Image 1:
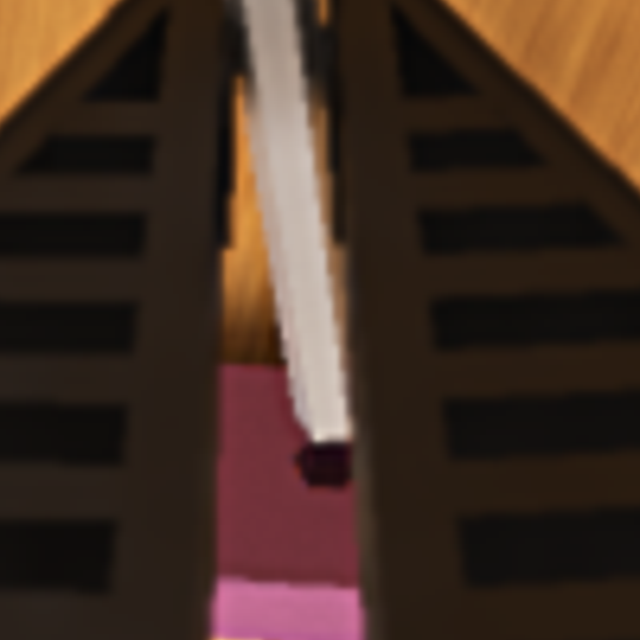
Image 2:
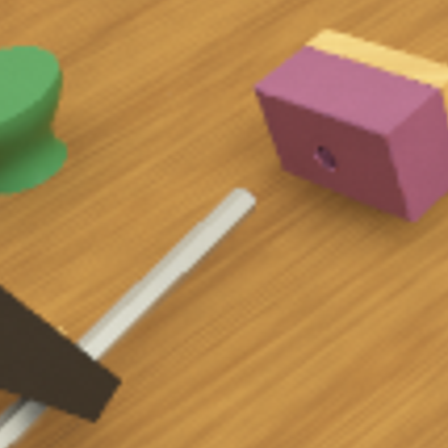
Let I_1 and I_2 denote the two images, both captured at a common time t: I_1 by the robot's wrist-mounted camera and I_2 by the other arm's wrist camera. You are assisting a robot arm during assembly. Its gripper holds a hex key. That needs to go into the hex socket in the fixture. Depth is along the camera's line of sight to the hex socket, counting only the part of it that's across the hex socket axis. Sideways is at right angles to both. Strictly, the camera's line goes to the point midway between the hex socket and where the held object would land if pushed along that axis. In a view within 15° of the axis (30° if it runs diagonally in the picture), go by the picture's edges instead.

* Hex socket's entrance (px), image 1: x=328, y=459
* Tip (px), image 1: x=331, y=415
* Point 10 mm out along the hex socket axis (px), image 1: x=326, y=416
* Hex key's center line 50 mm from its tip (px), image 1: x=281, y=68
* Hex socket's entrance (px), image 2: x=325, y=158
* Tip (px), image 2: x=247, y=197
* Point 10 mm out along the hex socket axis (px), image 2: x=293, y=185
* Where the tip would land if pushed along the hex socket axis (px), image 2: x=316, y=139
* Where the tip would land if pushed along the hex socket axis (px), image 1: x=333, y=506
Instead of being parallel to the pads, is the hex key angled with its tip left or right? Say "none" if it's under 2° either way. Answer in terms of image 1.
Right
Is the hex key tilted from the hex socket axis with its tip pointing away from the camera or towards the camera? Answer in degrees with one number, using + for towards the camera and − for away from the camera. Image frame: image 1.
3
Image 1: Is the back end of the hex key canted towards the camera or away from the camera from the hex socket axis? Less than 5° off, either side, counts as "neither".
neither
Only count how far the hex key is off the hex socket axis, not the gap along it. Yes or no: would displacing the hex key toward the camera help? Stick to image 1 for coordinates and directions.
No
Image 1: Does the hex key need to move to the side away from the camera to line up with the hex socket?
Yes
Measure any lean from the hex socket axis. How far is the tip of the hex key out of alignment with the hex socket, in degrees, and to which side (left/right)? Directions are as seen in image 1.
3 degrees, right
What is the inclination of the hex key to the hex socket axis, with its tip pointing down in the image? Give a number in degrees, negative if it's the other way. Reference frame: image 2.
-4
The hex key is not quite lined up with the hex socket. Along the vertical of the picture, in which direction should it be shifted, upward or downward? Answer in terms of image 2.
Downward
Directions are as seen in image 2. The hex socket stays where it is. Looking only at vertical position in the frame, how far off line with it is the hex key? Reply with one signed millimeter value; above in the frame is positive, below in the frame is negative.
+4.4 mm
